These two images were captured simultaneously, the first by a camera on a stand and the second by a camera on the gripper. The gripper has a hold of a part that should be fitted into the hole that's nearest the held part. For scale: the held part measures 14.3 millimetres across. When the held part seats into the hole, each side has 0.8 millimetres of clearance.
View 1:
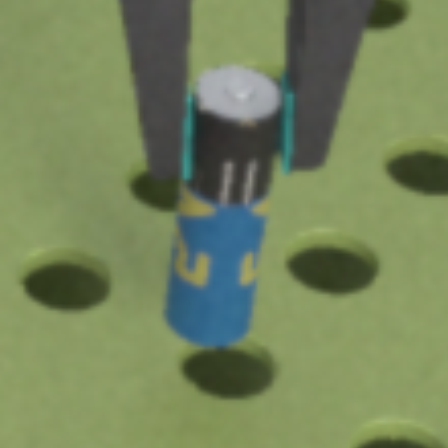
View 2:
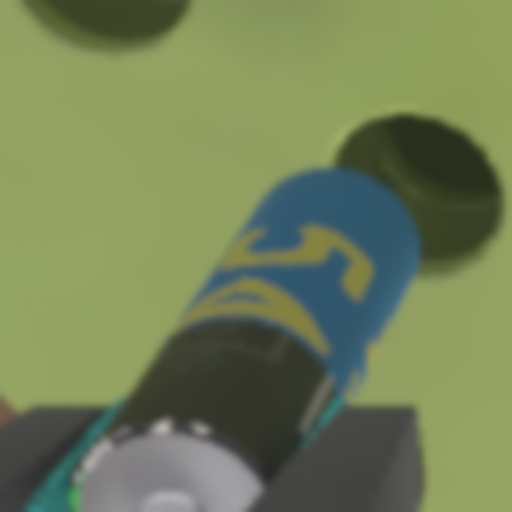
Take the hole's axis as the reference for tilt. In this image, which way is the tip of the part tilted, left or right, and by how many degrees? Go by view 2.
Left, 3 degrees
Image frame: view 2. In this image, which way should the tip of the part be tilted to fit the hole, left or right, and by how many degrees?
Right, 3 degrees
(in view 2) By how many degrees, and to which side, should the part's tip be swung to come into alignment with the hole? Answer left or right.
3 degrees, right
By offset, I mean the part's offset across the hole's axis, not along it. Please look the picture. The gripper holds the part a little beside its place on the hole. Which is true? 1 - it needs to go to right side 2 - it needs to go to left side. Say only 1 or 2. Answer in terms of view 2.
1
